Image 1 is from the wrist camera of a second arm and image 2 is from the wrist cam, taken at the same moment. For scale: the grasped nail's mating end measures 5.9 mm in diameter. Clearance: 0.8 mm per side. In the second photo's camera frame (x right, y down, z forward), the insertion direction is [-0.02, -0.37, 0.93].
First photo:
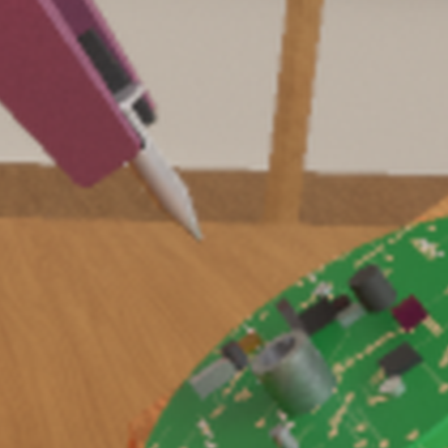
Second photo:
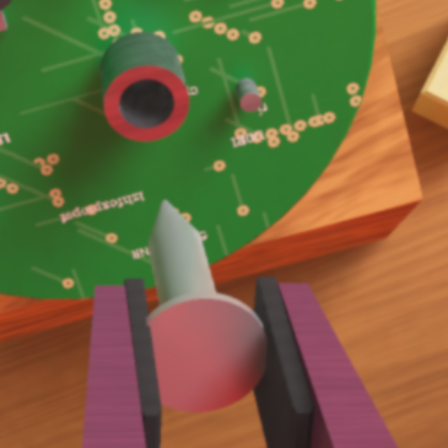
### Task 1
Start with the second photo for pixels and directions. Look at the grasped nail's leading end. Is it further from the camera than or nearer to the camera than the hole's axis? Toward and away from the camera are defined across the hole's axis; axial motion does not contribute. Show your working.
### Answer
The second photo: tip at (164, 203), hole at (146, 103)
The first photo: tip at (199, 239), hole at (277, 351)
Let g be the gap along the axis, d the offset away from the second photo's camera, and s the offset to the right in the second photo
s ≈ 0.0 mm
In the second photo it looks 11.6 mm out along the axis: 0.48 g + 0.88 d = 11.6
In the first photo it looks 23.2 mm out along the axis: 0.92 g + 0.05 d - 0.38 s = 23.2
Solving: g = 25.2 mm, d = -0.6 mm
Answer: Nearer
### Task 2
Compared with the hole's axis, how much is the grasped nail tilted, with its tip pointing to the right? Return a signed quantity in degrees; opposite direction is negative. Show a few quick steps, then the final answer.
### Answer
Tip at (164, 203)
20 mm back along its center line: (189, 305)
If it were straight, that would be at (184, 312)
The difference has a component of 5.7 px to the right
At about 9.92 px/mm, that's 5.7 / 9.92 = 0.6 mm
Its rear end leans asin(0.6 / 20) = 2° that way, so its tip points to the left
Answer: -2
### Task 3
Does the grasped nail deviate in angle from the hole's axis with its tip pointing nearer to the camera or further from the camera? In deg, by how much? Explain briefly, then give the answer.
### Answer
If it were straight, the grasped nail would be seen about 33° from end-on
It's seen about 31° from end-on
Its rear end leans 33 - 31 = 2° nearer to the camera, so its tip points further from the camera
Answer: Further, 2°
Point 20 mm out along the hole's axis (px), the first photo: (213, 264)
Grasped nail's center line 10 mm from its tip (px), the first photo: (168, 193)
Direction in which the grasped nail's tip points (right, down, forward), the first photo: [0.57, 0.77, 0.29]
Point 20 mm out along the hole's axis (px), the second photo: (161, 183)
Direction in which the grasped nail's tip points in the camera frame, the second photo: [-0.04, -0.33, 0.94]
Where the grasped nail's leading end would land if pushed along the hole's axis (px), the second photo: (146, 99)
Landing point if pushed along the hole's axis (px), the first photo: (280, 349)
